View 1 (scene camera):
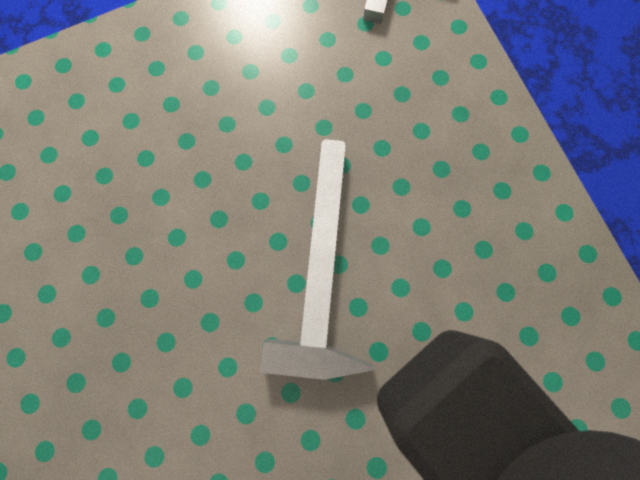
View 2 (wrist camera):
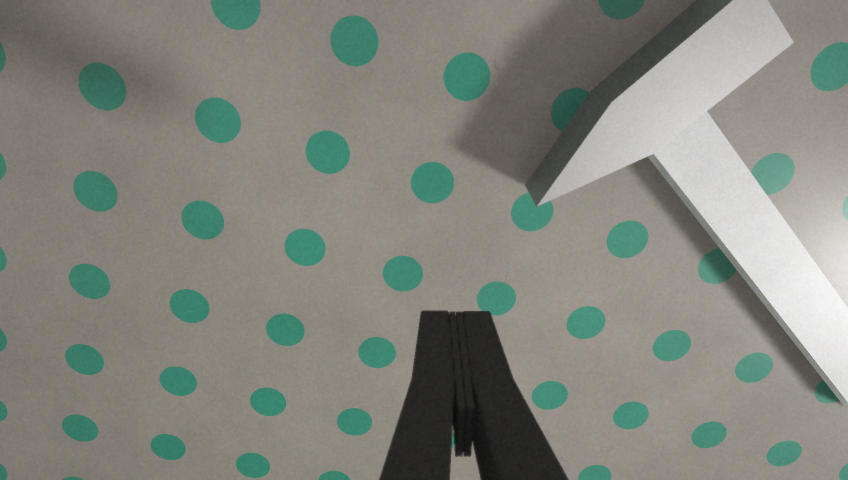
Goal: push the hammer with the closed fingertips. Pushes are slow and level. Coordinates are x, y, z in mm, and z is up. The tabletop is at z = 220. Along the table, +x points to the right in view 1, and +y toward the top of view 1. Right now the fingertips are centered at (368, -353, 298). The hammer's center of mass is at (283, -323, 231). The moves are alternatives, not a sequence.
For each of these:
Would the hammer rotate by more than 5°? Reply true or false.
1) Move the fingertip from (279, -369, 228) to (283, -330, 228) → false
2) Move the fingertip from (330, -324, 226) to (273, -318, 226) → true
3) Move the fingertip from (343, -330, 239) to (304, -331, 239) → true
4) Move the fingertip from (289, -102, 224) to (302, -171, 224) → false
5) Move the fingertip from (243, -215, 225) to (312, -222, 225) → true
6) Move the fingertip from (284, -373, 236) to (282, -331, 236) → false
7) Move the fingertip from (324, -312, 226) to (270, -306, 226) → true
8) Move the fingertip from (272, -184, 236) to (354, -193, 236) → true
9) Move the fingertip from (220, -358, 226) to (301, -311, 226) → true
